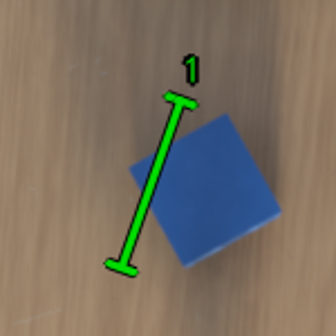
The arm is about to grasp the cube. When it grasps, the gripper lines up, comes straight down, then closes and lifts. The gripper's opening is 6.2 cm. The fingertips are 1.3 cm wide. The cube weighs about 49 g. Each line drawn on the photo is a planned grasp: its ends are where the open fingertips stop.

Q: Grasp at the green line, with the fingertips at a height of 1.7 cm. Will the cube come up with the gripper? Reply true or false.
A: false
